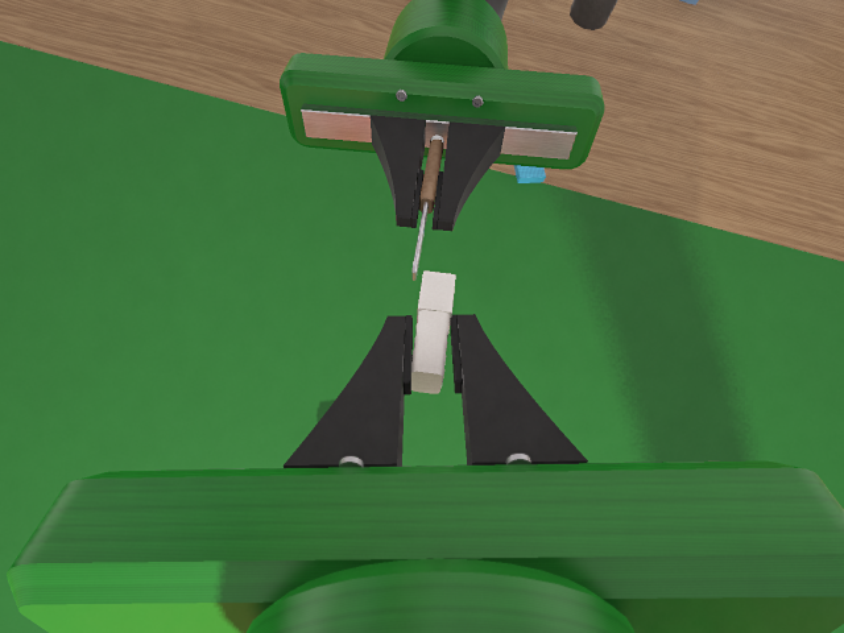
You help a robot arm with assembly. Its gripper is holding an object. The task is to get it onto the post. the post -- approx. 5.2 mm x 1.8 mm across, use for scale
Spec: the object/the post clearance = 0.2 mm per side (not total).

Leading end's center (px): [438, 285]
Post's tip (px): [413, 276]
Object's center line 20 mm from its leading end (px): [432, 331]
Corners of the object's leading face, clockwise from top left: [423, 270], [455, 273], [451, 300], [421, 297]
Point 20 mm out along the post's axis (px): [405, 322]
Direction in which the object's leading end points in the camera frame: [0.11, -0.79, 0.61]
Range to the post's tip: 16.7 cm
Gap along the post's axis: 2.4 mm
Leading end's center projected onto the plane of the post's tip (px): [438, 280]
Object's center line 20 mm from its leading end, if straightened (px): [431, 332]
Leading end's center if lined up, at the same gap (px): [412, 281]
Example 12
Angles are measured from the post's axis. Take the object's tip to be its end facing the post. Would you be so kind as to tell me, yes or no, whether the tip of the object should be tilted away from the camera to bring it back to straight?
No
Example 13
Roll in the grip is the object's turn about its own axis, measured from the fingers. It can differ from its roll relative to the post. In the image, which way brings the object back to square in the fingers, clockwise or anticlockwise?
anticlockwise
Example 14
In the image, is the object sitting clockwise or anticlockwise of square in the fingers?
clockwise
